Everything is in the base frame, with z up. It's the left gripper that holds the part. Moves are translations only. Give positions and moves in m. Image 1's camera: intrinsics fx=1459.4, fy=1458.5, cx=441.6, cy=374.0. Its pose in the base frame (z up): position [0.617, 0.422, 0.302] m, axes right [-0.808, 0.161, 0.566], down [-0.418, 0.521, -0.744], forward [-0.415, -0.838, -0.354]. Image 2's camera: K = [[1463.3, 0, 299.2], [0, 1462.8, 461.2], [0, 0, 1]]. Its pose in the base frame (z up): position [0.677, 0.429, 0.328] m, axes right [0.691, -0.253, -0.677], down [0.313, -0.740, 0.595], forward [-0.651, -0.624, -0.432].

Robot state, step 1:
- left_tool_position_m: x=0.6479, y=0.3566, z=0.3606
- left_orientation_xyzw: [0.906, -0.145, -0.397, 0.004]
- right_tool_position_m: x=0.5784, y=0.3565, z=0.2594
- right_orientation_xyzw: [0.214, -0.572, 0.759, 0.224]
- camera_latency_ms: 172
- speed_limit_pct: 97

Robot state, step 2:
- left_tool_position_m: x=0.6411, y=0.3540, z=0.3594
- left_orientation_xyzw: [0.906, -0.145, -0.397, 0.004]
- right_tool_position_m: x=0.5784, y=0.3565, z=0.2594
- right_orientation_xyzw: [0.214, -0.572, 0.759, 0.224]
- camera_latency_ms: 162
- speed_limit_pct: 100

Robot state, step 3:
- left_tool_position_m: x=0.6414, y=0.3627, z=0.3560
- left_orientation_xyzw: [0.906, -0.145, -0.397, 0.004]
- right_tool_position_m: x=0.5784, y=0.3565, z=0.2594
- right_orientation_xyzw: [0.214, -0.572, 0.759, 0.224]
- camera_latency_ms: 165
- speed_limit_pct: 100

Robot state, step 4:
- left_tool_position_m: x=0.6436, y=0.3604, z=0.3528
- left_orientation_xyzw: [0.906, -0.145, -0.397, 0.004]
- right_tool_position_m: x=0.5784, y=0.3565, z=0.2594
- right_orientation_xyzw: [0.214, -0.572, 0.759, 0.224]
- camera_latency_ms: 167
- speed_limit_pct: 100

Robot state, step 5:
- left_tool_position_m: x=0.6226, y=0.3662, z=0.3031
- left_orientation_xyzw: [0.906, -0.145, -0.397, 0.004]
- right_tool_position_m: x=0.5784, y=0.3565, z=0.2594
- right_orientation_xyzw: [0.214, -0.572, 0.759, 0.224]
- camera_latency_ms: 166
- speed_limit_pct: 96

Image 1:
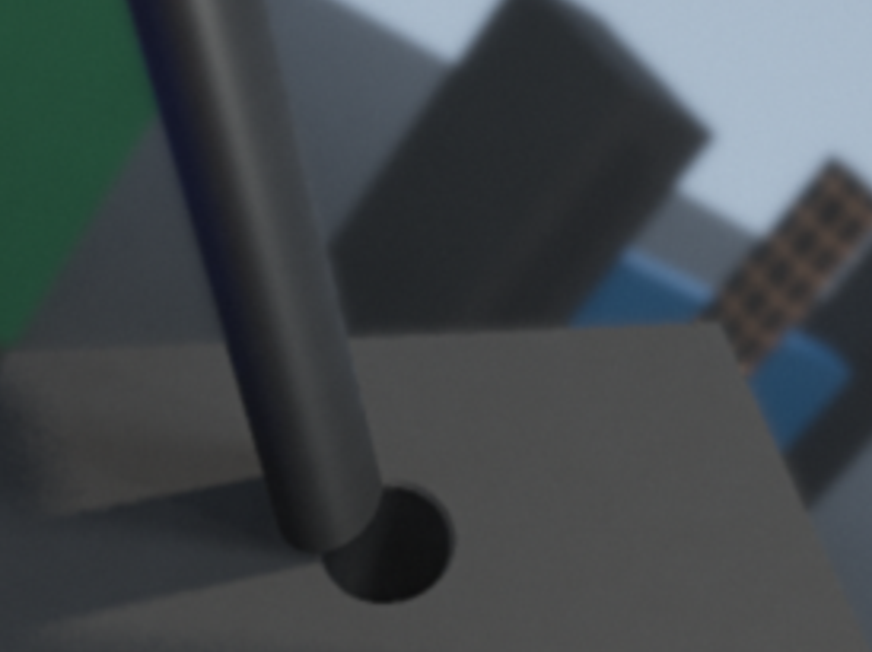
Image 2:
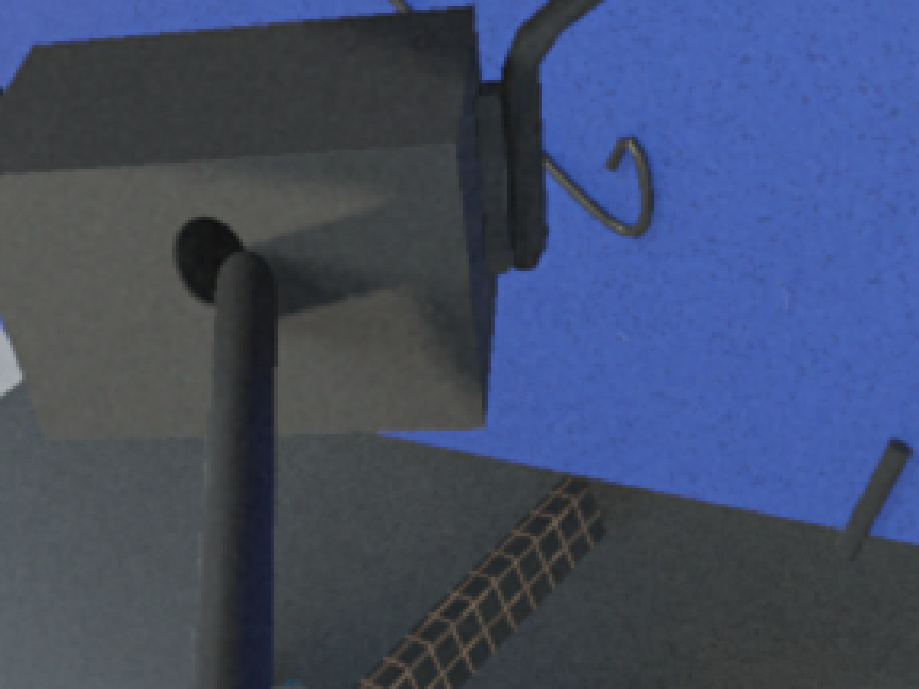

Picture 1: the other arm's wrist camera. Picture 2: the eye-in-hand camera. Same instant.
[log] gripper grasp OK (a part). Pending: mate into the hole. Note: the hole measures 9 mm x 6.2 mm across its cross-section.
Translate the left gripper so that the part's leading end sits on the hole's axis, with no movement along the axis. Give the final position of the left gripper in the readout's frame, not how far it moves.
x=0.6207, y=0.3689, z=0.3044

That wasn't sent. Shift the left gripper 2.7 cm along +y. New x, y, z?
x=0.6226, y=0.3932, z=0.3031

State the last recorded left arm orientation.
[0.906, -0.145, -0.397, 0.004]
